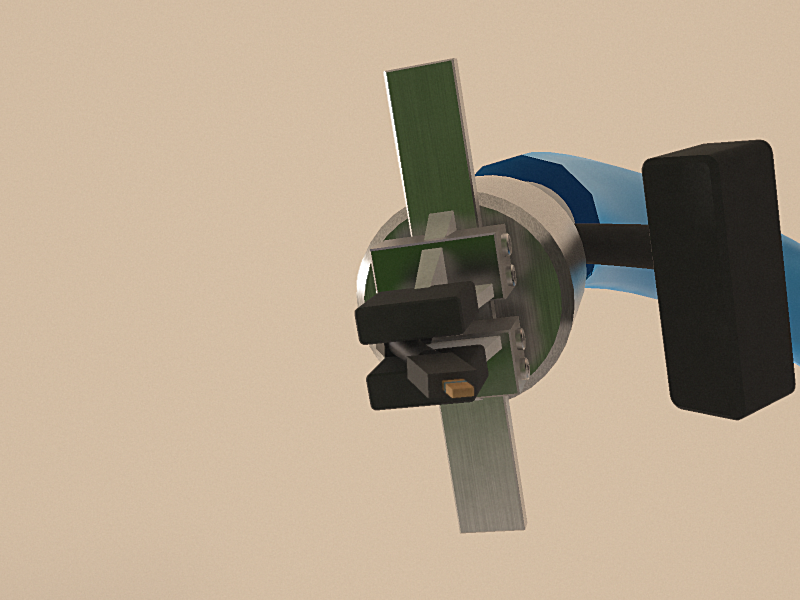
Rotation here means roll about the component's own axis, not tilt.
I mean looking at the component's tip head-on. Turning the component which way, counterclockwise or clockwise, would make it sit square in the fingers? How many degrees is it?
7° counterclockwise
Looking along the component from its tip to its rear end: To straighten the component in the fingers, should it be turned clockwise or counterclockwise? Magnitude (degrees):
7° counterclockwise
